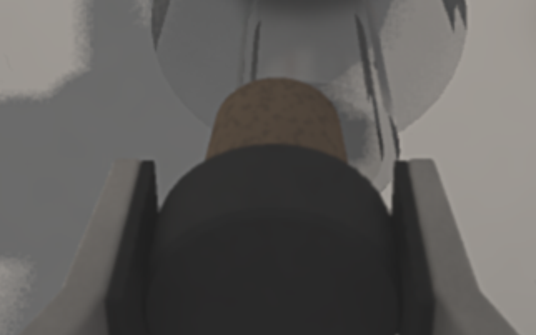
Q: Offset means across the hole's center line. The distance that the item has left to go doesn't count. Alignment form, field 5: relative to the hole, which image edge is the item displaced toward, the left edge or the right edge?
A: Left edge
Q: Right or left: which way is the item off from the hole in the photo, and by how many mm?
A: Left, 7.6 mm
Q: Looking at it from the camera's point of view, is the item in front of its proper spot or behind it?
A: front
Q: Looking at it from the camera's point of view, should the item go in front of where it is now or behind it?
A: behind
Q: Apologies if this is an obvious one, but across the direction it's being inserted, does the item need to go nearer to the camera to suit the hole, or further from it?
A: further
